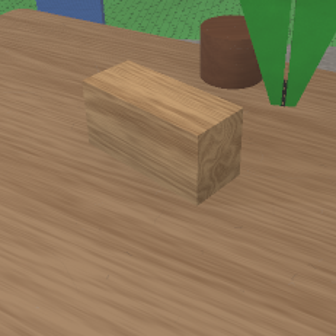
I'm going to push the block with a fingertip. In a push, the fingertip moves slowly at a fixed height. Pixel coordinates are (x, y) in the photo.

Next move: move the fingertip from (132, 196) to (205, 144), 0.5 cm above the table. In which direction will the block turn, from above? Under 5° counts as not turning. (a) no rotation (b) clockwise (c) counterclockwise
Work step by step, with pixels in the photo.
In the photo, it goes mostly right.
The center of mass is at (159, 126). Projected to the push's height, it's at (160, 152).
The push's line passes below the center of mass.
Pushing right, below the center of mass, turns it counterclockwise.
Answer: c
